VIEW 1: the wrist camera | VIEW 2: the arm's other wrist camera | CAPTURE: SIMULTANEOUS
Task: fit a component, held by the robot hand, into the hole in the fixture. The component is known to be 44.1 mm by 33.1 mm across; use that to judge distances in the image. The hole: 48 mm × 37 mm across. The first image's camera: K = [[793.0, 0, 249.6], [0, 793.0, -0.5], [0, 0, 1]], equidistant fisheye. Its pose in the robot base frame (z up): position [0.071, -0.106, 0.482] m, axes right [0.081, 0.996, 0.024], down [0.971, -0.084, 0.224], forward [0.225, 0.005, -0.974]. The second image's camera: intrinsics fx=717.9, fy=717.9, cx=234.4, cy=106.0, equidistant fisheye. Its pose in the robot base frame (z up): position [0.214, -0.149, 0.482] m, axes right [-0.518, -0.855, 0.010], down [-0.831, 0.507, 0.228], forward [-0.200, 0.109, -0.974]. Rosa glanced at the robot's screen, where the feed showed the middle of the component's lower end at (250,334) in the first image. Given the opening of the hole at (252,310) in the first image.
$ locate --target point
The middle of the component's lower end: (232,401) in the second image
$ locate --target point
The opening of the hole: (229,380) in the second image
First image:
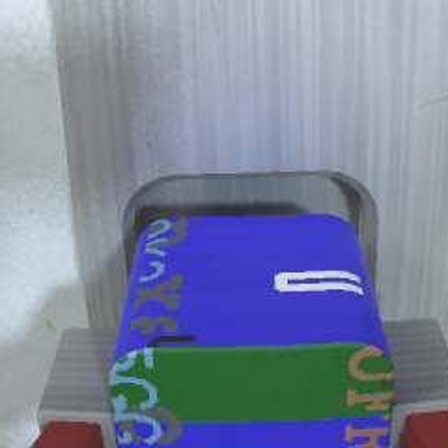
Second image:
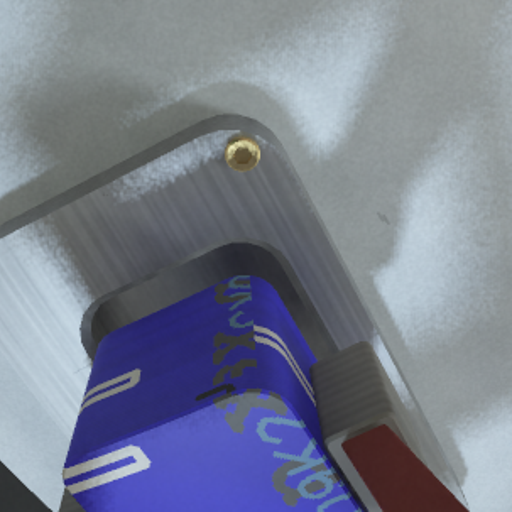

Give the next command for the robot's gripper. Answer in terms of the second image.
It's lined up and straight, so guide it straight in.
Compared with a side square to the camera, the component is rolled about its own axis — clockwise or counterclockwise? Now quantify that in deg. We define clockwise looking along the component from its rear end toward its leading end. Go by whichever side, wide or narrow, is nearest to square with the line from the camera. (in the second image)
counterclockwise, 27 deg
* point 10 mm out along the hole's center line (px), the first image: (254,346)
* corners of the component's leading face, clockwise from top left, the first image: (137,218), (357,212), (346,425), (159,430)
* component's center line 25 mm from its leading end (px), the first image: (253,443)
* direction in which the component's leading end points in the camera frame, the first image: [-0.02, -0.22, 0.97]
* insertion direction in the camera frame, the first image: [-0.02, -0.22, 0.97]
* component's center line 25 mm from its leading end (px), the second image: (234,499)
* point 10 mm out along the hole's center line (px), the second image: (229,413)
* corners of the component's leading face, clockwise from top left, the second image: (87,343), (258,264), (365,445), (211,507)
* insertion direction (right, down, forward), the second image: [-0.01, -0.23, 0.97]
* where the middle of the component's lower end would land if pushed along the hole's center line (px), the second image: (232,379)
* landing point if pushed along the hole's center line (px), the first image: (249,310)
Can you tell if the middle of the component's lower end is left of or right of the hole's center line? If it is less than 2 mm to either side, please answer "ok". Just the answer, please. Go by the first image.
ok
